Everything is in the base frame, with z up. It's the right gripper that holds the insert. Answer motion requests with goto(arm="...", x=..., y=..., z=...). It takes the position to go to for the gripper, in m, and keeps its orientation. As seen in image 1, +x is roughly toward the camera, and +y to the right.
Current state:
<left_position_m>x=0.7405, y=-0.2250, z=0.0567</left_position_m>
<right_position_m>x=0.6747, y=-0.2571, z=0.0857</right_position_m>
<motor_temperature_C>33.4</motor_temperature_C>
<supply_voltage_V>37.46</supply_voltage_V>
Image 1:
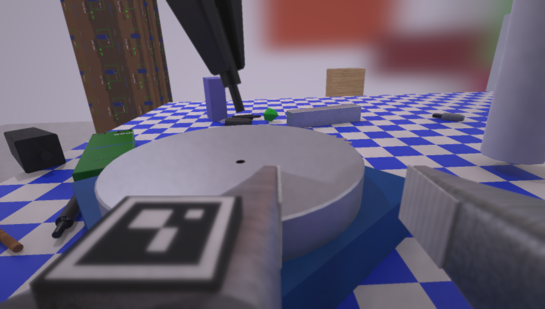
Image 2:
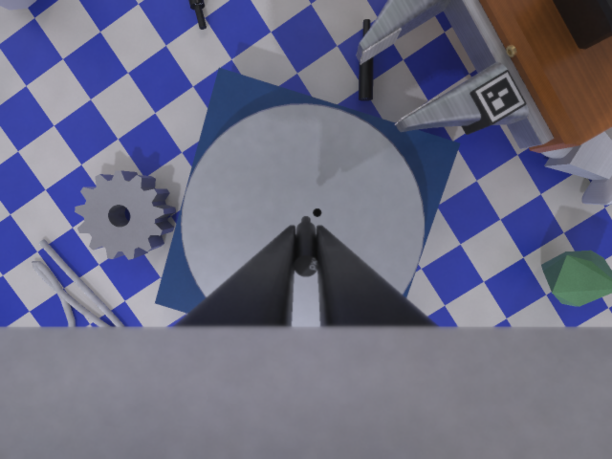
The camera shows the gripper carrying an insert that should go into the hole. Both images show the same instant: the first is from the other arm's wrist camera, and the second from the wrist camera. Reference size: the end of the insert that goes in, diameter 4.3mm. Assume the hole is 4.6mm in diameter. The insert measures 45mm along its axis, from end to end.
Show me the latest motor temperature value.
33.4 C
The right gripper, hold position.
goto(arm="right", x=0.6747, y=-0.2571, z=0.0857)
